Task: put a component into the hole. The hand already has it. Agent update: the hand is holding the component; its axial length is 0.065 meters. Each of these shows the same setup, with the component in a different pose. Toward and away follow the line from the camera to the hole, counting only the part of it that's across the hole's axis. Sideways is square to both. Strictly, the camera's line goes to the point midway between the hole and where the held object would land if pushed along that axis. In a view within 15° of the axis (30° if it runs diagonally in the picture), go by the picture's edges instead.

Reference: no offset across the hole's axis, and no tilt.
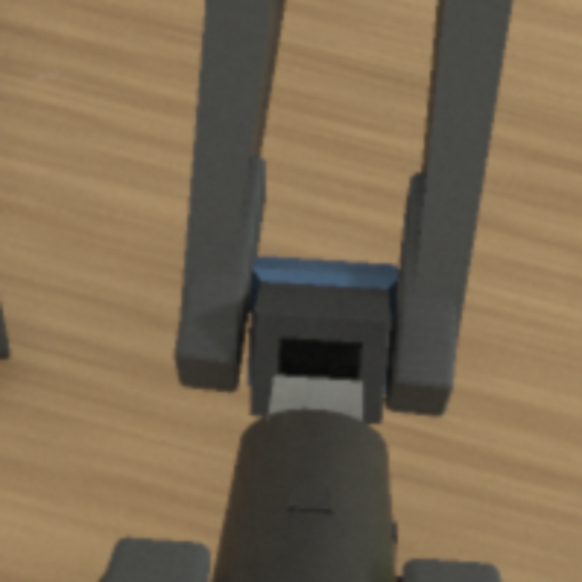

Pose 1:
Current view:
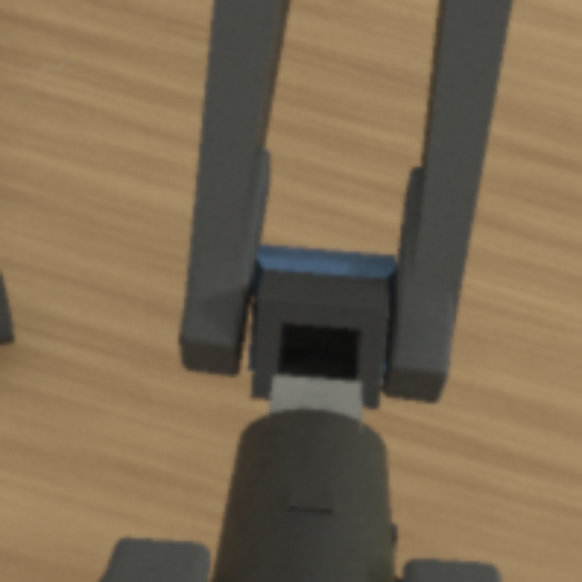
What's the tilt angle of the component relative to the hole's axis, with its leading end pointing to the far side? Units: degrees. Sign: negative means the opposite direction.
0

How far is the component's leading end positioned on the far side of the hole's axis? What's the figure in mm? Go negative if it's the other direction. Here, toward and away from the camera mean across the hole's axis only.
0.0
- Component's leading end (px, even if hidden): [315, 406]
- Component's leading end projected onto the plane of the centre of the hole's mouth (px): [318, 354]

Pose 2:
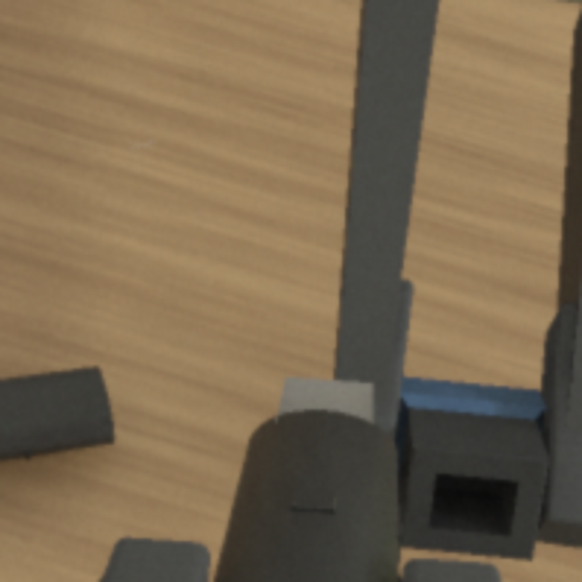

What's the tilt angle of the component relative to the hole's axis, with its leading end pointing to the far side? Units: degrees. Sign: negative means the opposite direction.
0

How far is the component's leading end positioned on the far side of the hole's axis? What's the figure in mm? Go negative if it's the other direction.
-19.9
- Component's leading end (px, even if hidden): [327, 408]
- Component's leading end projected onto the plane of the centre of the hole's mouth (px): [328, 381]

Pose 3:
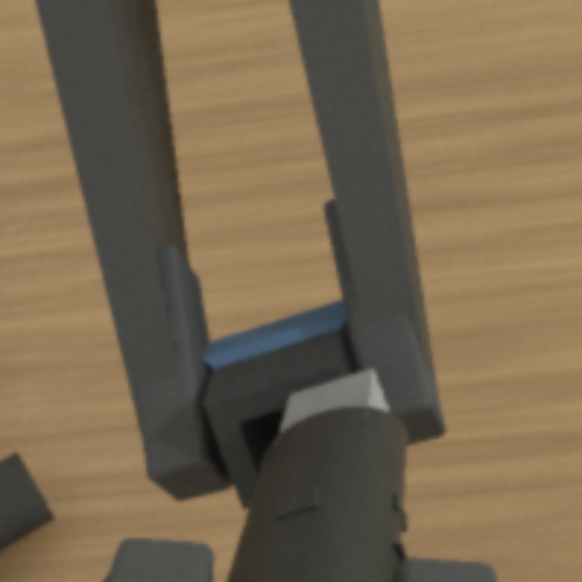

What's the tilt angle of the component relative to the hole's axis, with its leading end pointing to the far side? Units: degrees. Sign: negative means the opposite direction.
-1

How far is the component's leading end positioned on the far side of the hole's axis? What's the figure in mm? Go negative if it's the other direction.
-4.8
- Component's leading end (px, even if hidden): [342, 408]
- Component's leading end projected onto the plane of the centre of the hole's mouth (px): [342, 406]

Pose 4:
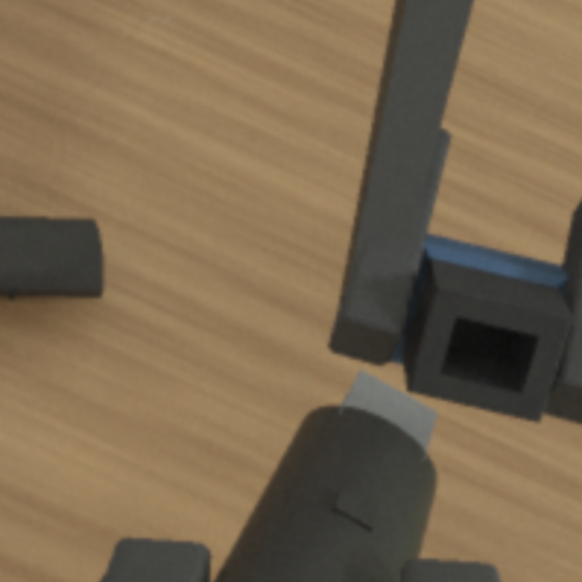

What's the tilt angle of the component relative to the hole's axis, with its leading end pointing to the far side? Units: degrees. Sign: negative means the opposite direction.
+2

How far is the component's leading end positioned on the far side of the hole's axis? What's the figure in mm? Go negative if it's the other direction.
+1.3
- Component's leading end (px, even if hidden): [384, 414]
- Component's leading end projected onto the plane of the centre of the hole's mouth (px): [382, 385]

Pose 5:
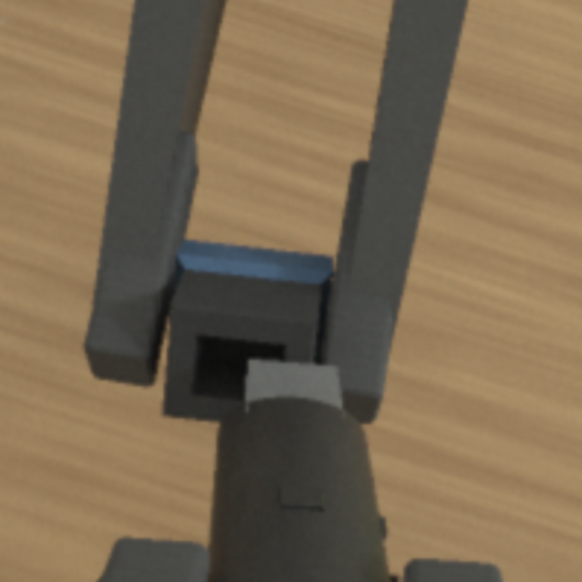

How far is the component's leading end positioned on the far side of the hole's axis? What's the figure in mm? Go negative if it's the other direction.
+1.3
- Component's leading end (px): [290, 390]
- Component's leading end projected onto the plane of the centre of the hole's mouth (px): [290, 388]

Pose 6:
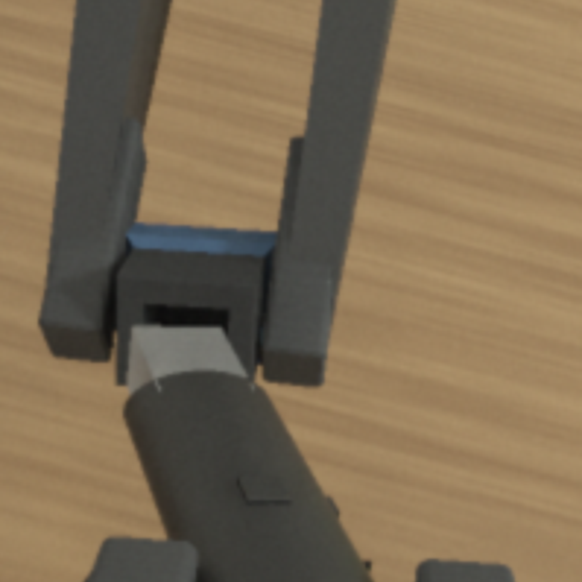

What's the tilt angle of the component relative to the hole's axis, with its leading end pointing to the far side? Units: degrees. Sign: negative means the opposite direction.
-2

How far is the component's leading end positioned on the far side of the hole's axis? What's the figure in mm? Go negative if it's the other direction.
-1.4
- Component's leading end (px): [172, 354]
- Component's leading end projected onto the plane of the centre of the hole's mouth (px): [183, 325]

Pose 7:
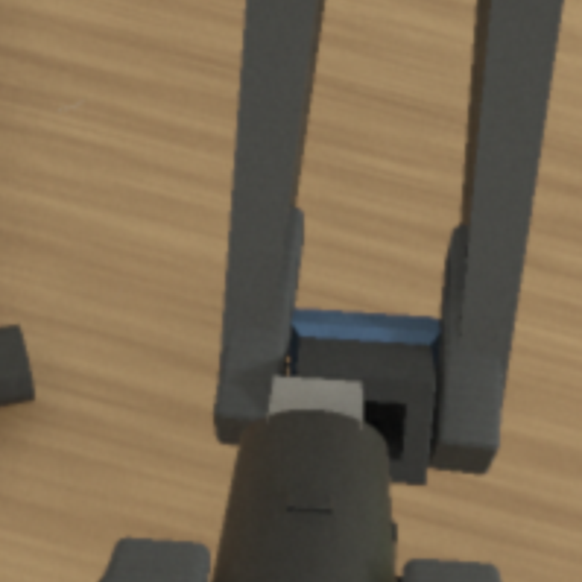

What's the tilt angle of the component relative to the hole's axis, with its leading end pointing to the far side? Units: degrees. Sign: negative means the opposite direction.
0

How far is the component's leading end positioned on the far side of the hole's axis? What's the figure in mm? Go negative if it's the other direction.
-6.3
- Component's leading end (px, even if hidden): [316, 407]
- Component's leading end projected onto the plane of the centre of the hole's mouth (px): [317, 384]
